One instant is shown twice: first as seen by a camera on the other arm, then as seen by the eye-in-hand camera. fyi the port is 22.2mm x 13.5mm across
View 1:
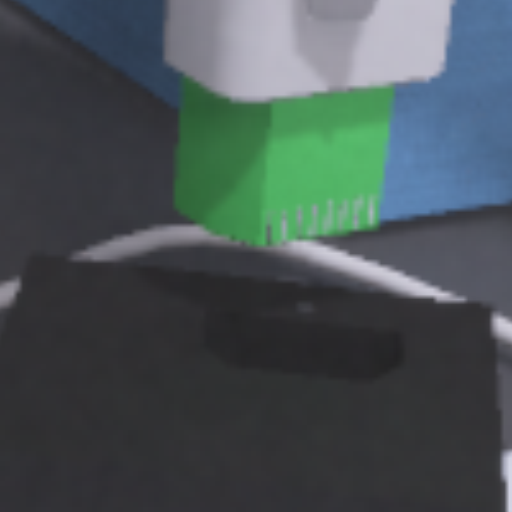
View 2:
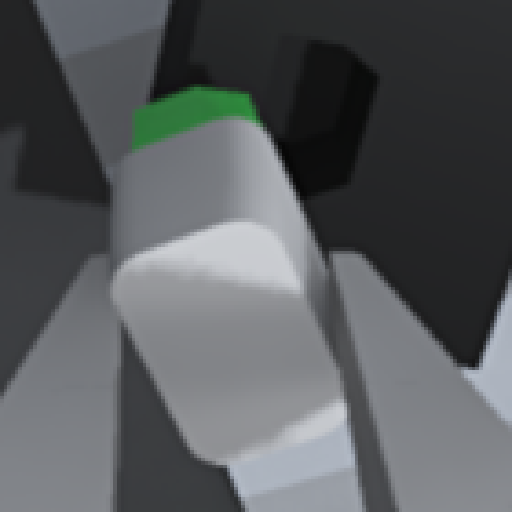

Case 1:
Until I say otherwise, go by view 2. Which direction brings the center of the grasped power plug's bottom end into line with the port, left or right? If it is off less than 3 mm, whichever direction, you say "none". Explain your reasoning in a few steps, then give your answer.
Tip at [219, 165], port at [312, 122]
Gap along the axis ≈ 10.1 mm
Pushed straight in, it lands at [215, 129]
Its miss has a component of 96.6 px left
Scale that way ≈ 7.96 px/mm
Offset = 96.6 / 7.96 = 12.1 mm
Final answer: right
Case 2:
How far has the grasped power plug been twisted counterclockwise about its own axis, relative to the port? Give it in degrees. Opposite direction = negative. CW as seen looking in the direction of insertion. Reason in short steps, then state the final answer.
Across its tip, its midline runs from [169, 184] to [270, 146]
Matched to the port, that would run from [166, 156] to [272, 174]
So it's rolled about 34° counterclockwise
Final answer: 34
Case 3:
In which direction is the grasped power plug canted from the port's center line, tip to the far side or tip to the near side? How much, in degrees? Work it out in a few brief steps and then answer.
If it were straight, the grasped power plug would be seen about 27° from end-on
It's seen about 28° from end-on
Its rear end leans 28 - 27 = 1° to the far side, so its tip points to the near side
Final answer: 1° to the near side
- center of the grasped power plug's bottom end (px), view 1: [287, 216]
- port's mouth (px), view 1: [300, 347]
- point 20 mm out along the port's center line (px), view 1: [323, 174]
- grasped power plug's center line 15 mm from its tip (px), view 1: [300, 86]
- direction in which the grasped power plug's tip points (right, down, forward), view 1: [-0.04, 0.86, 0.51]
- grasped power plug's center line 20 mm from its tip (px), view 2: [225, 250]
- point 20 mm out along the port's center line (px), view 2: [329, 196]
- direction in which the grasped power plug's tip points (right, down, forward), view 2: [-0.01, -0.47, 0.88]
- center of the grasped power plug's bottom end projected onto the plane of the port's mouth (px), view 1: [276, 299]
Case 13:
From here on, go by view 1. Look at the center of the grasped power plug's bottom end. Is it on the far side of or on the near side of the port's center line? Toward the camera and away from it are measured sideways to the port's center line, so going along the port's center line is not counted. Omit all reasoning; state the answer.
far side
